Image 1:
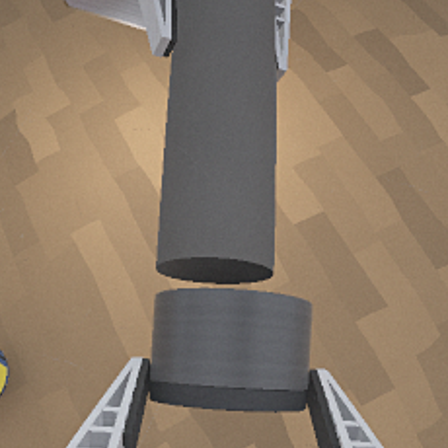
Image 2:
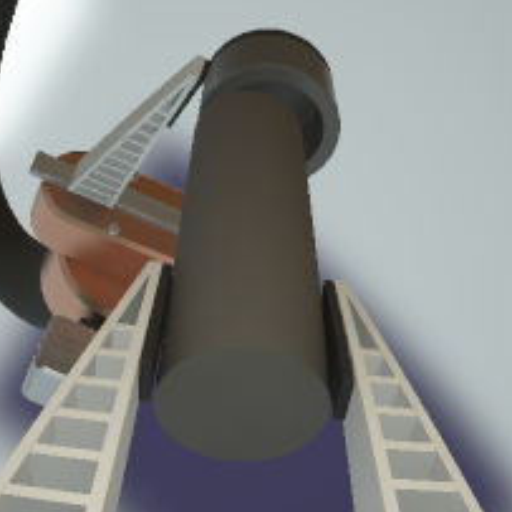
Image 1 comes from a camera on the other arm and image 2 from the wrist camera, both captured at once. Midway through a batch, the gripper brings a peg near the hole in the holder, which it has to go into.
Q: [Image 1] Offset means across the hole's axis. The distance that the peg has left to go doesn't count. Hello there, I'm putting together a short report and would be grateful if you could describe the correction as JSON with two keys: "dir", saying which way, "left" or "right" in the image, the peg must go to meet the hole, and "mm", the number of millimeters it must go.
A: {"dir": "right", "mm": 5}

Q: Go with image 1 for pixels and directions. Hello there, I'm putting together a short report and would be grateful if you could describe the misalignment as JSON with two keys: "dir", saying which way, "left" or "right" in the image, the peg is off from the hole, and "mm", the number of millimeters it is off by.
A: {"dir": "left", "mm": 5}

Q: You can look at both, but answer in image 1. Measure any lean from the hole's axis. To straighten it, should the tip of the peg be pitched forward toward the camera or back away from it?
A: The tip should be pitched back away from the camera.

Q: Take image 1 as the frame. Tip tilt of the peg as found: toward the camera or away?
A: As found, the tip is tilted 3° toward the camera.

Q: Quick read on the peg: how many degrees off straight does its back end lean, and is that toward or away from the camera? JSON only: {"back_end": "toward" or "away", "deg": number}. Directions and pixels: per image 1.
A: {"back_end": "away", "deg": 3}

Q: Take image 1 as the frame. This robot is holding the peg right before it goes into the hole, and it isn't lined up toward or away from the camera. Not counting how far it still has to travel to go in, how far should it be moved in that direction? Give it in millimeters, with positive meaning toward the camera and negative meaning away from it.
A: -2 mm
